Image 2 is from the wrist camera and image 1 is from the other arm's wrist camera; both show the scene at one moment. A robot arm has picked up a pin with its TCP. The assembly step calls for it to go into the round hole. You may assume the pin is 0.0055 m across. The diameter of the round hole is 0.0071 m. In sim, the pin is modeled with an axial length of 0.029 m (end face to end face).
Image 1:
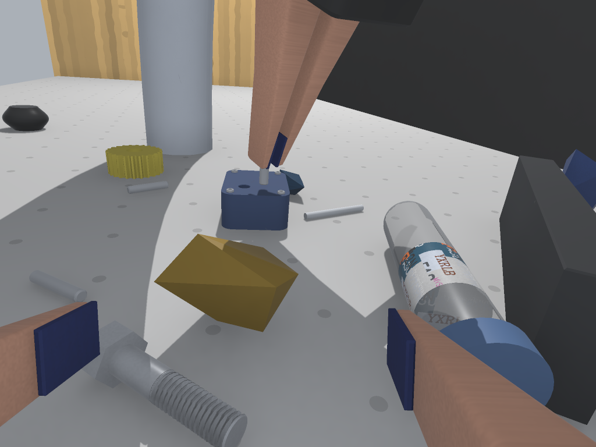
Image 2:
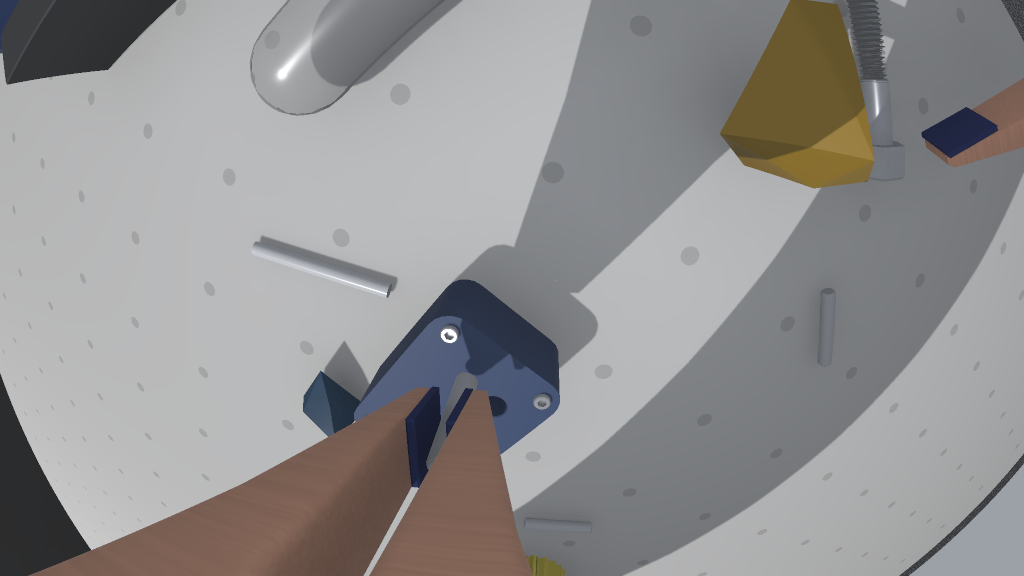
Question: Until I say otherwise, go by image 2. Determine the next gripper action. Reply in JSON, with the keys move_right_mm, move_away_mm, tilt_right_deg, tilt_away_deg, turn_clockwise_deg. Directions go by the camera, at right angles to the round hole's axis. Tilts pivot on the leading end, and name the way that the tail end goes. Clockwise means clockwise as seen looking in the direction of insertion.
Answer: {"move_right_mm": 8.2, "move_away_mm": 10.0, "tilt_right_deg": 2, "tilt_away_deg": -3, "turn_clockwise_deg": 0}
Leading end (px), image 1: (263, 184)
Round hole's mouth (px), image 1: (244, 186)
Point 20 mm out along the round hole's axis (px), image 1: (244, 154)
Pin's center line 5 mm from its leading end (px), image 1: (264, 176)
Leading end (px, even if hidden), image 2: (467, 379)
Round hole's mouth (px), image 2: (493, 406)
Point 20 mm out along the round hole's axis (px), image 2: (484, 460)
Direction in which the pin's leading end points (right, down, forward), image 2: [0.11, -0.46, 0.88]
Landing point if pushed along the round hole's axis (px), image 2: (469, 371)
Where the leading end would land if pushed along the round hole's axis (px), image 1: (263, 189)
